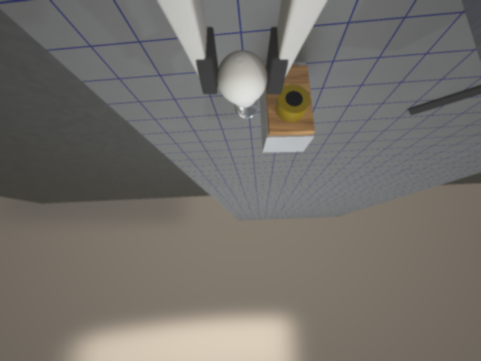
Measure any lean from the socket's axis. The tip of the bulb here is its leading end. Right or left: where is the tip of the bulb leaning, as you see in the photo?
right
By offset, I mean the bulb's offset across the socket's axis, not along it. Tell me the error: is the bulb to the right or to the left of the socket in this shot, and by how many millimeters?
To the left, 26.9 millimeters
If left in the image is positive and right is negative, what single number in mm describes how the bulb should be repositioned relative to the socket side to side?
-26.9 mm
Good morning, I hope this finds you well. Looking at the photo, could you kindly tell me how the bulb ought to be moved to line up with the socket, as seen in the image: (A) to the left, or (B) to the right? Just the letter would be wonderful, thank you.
B
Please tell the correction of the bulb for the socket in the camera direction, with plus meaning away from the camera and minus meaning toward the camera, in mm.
+35.4 mm
